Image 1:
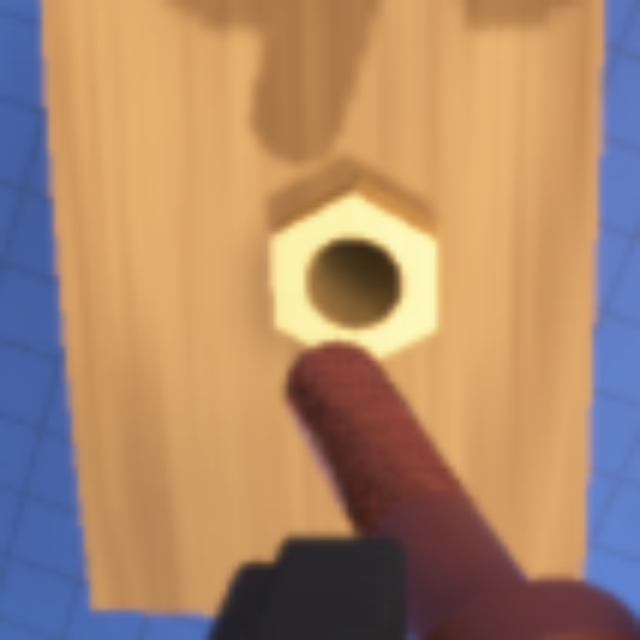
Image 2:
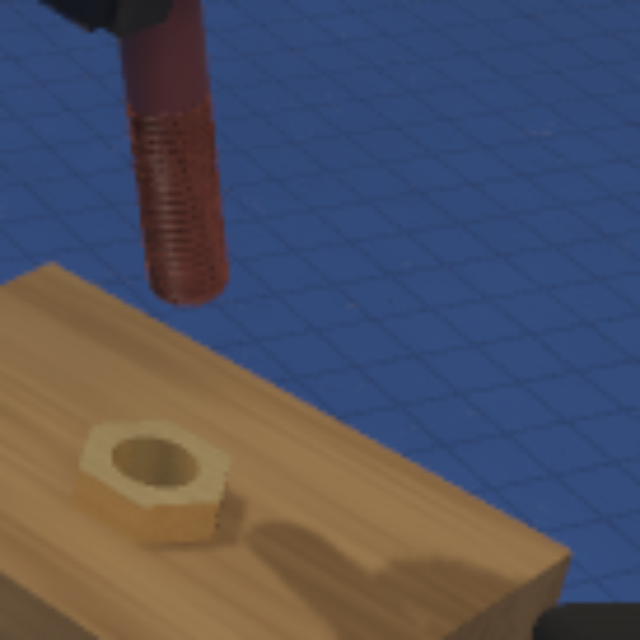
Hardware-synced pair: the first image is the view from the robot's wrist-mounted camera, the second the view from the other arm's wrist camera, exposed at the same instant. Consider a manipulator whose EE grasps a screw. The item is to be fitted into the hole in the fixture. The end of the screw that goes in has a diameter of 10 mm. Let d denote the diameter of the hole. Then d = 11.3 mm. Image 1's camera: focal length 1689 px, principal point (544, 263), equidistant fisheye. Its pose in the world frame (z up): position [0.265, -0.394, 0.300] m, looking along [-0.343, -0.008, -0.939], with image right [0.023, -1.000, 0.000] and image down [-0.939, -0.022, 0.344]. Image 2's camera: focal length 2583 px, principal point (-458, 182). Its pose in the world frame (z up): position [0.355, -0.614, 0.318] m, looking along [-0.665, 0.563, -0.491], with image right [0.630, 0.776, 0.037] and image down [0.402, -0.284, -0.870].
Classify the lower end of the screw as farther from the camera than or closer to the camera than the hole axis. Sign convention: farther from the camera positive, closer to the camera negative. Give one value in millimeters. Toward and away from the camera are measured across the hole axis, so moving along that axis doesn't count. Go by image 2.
-1.0

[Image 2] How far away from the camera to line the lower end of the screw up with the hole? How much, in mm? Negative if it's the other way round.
1.0

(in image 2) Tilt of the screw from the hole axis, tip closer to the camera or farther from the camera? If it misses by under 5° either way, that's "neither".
Farther

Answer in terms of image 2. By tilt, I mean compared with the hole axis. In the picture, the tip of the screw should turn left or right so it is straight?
left

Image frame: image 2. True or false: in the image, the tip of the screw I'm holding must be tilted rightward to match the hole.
False
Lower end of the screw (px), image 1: (332, 384)
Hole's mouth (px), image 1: (353, 283)
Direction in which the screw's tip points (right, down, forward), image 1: [-0.35, -0.33, 0.87]
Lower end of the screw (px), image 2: (188, 279)
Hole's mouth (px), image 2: (155, 462)
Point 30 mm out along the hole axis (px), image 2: (192, 264)
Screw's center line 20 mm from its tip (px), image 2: (175, 163)
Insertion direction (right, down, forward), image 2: [-0.04, 0.87, 0.49]
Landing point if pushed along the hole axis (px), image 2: (153, 466)
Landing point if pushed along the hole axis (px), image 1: (361, 280)

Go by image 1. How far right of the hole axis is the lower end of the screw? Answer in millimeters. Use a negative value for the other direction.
0.7
